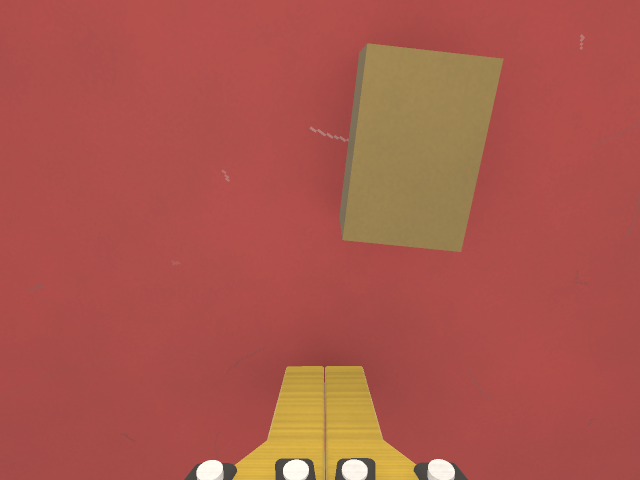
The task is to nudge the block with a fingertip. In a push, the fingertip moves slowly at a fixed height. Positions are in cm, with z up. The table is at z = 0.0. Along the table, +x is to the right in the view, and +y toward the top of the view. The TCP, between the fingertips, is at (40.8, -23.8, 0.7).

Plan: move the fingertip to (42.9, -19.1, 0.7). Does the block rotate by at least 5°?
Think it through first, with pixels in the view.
The push goes from (324, 393) to (415, 216).
In the view, it goes mostly up.
The center of mass is at (408, 149).
The push's line passes right of the center of mass.
Pushing up, right of the center of mass, turns it counterclockwise.
Answer: Yes
